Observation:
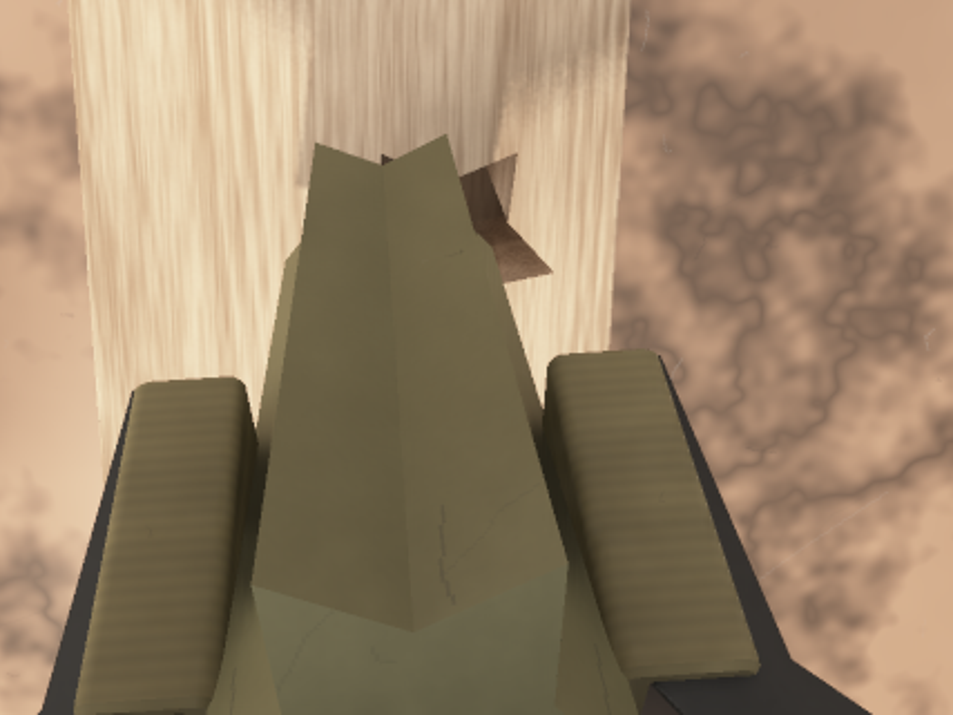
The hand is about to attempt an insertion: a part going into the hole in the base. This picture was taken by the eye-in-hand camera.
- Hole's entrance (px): (447,241)
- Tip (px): (386,222)
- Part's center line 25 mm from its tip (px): (392,314)
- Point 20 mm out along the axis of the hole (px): (462,308)
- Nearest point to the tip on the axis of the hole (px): (453,268)
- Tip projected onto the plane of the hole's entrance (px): (384,197)

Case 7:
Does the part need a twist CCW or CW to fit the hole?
It needs a 4° twist CW.

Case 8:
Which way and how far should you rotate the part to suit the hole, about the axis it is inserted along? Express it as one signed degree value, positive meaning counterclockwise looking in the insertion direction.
-4°

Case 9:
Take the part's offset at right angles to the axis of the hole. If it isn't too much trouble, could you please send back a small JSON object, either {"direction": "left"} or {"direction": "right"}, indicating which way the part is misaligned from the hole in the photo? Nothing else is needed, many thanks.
{"direction": "left"}

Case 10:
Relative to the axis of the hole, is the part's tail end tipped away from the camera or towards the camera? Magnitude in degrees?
0°

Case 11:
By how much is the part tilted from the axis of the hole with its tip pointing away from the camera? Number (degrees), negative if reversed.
0

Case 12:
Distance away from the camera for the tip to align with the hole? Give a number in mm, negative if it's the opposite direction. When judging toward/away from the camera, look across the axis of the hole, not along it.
+8.3

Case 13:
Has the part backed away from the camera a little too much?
No
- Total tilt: 0°
